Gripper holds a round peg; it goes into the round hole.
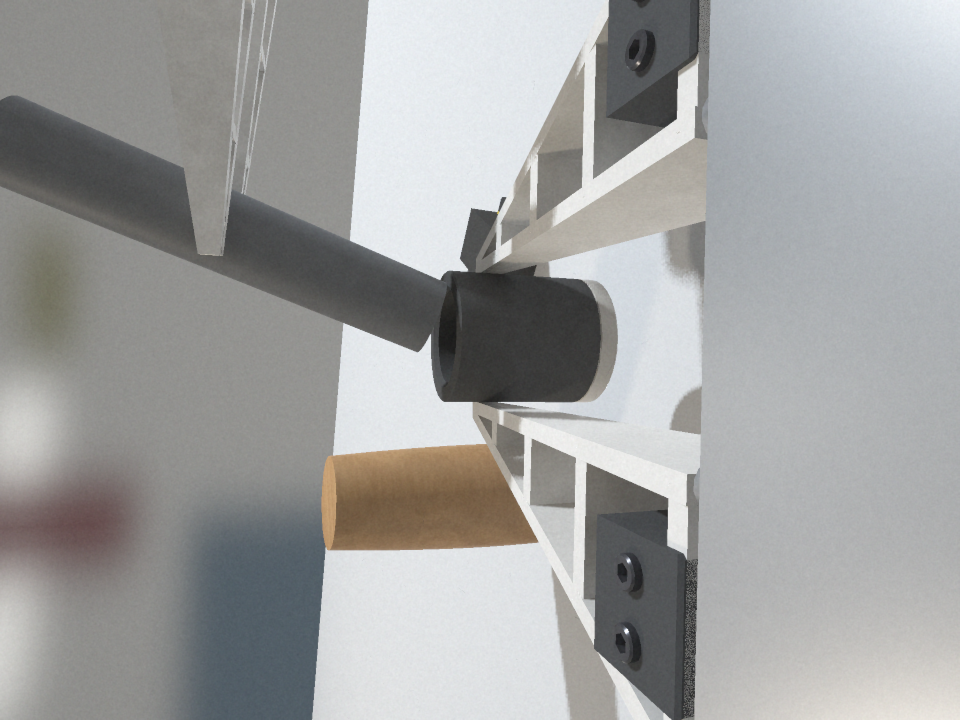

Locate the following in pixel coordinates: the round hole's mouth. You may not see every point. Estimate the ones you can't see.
(444, 336)
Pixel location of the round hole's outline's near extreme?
(455, 337)
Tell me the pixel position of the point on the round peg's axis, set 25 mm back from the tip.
(334, 277)
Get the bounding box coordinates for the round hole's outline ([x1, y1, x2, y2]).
[434, 290, 455, 382]
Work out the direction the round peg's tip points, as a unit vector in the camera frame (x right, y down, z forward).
[0.89, 0.36, 0.26]
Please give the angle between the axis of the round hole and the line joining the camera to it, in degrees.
77
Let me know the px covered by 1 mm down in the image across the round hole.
3.8
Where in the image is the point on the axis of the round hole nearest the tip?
(425, 335)
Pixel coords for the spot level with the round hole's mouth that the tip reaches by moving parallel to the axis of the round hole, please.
(449, 318)
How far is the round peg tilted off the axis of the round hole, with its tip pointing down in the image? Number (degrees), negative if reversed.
20
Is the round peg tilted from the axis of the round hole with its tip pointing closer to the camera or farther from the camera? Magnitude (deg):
1° closer
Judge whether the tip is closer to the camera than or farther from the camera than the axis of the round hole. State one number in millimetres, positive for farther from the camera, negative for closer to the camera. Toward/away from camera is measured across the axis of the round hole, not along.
-5.6
